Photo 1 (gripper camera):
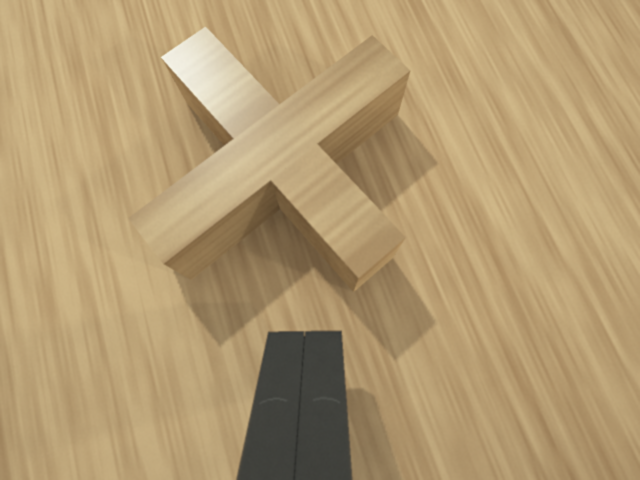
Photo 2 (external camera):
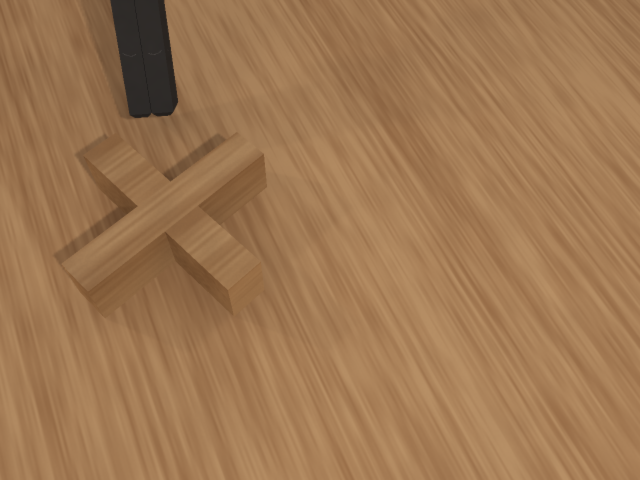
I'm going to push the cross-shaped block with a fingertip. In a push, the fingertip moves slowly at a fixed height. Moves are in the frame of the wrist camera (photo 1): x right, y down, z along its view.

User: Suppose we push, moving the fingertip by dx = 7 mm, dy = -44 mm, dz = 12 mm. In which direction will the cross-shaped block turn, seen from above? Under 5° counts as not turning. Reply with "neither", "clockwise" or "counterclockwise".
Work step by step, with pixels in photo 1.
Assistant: The push goes from (306, 361) to (330, 202).
In photo 1, it goes mostly up.
The center of mass is at (279, 160).
The push's line passes right of the center of mass.
Pushing up, right of the center of mass, turns it counterclockwise.
Answer: counterclockwise

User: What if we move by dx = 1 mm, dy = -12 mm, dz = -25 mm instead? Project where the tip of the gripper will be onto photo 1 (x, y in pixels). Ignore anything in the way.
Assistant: (306, 337)

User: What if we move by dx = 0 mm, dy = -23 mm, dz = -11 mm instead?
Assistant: (305, 282)

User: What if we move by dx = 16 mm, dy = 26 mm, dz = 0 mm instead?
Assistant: (365, 457)

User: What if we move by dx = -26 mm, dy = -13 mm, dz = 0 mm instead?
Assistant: (212, 312)

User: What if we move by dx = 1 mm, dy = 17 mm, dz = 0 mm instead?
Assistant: (311, 423)
